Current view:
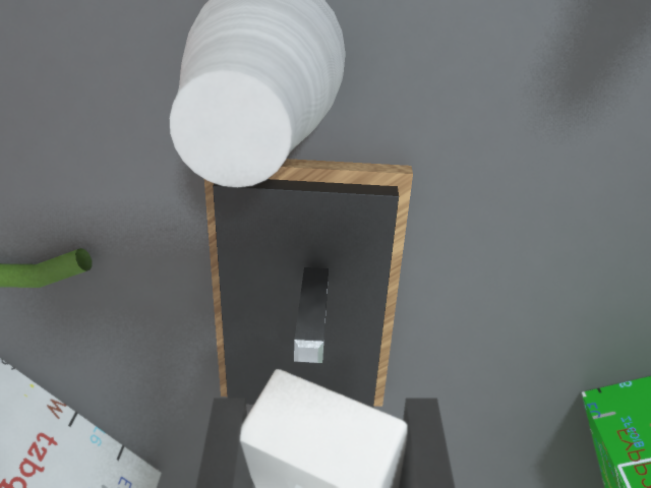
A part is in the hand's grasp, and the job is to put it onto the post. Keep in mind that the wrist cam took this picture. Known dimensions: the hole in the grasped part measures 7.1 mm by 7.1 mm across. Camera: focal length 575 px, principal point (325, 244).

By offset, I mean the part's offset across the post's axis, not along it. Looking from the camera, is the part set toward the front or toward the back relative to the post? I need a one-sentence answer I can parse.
It is set toward the front.
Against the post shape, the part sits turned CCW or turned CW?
CCW
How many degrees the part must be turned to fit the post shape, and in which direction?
2° clockwise
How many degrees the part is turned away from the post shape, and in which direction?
2° counterclockwise
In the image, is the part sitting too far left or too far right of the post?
Right
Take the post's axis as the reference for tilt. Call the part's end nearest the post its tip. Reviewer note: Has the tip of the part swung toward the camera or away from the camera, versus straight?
The tip has swung 19° toward the camera.
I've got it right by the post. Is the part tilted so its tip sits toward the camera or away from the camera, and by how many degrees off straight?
Tip toward the camera, 19°
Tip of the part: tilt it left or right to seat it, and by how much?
Left by 23°
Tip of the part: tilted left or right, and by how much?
Right by 23°
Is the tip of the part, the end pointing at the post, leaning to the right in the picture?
Yes
